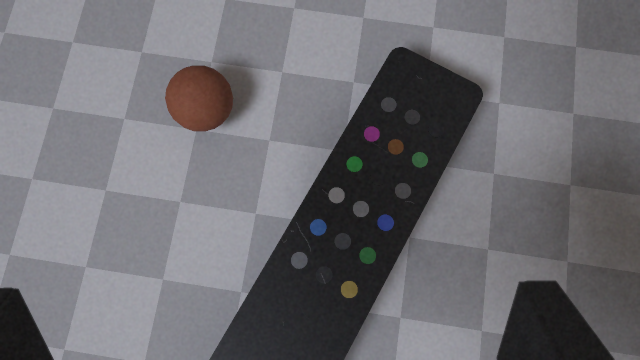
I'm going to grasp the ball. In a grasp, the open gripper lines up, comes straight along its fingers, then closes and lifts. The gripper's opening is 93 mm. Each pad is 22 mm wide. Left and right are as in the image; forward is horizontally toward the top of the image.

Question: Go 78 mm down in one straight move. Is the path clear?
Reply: Yes.
